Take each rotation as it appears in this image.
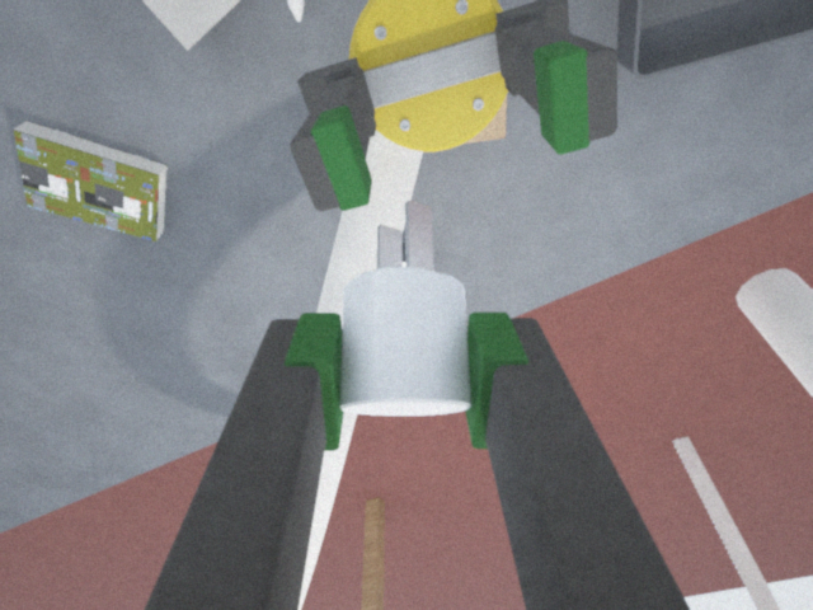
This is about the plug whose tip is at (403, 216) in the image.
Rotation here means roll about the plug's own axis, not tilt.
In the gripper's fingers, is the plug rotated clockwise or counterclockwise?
clockwise
